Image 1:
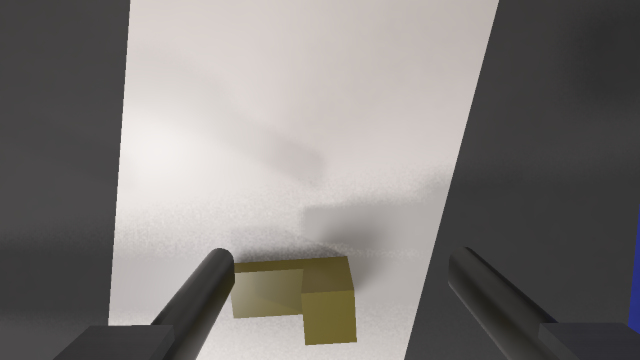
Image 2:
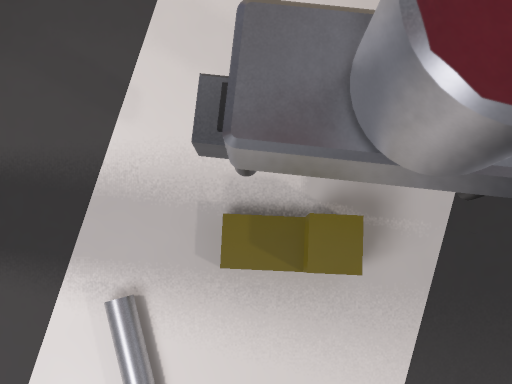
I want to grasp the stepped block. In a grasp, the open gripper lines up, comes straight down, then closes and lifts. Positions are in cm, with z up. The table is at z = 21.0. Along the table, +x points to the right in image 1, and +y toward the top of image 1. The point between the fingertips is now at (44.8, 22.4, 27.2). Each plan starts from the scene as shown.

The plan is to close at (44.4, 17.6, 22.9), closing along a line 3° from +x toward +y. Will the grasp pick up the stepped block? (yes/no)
yes

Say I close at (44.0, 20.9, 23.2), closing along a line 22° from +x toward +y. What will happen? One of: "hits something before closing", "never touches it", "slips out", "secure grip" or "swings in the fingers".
slips out

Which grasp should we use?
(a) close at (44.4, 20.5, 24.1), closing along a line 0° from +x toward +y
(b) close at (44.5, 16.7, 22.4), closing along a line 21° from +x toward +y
(a)

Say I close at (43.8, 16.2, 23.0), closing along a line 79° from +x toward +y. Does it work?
Yes.

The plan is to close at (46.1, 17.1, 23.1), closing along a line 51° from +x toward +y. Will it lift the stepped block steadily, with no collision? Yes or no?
No

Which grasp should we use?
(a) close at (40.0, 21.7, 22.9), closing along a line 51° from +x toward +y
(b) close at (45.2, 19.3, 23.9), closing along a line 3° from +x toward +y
(b)
